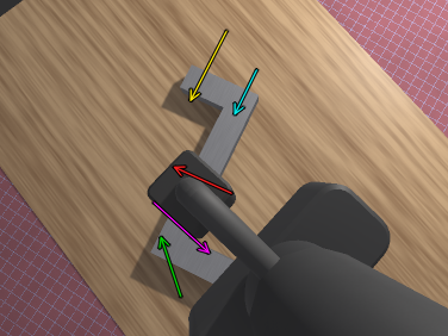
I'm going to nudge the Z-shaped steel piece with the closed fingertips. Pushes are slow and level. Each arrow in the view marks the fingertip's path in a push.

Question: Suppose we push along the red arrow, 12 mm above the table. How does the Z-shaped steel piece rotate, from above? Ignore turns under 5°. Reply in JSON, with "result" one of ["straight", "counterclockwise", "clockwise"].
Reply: {"result": "clockwise"}
